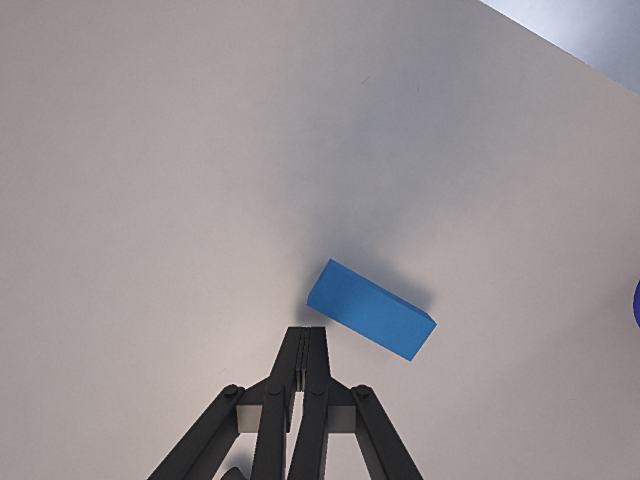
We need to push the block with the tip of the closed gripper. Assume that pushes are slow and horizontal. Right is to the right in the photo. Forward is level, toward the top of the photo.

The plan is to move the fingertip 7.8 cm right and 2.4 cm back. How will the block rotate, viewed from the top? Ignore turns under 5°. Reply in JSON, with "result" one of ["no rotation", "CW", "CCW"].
{"result": "no rotation"}

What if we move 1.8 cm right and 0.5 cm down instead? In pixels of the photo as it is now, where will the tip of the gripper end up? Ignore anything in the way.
(340, 330)
